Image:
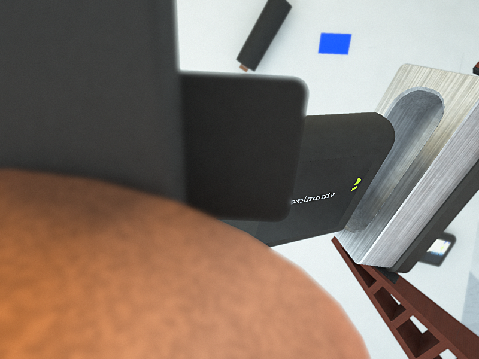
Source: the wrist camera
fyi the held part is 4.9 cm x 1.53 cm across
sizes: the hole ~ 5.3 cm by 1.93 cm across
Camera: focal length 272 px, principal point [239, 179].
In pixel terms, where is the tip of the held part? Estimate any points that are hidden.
[352, 178]

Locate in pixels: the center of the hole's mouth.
[379, 164]

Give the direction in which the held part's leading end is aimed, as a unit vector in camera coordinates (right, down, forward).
[0.93, -0.12, 0.34]

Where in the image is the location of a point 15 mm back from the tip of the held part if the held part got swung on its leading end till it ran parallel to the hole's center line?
[318, 169]

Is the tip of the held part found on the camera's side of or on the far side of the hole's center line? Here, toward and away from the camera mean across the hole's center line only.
Far side

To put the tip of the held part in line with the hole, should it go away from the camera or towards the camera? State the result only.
Towards

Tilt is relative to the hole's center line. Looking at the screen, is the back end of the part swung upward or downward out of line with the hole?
downward

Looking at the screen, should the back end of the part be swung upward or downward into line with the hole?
upward

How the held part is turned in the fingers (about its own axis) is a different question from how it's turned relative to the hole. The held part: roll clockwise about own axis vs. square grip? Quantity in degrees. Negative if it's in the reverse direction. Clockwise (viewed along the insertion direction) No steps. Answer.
14

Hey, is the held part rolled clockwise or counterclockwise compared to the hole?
Clockwise

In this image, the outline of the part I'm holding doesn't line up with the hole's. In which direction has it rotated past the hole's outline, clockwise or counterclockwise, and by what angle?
Clockwise, 10°.
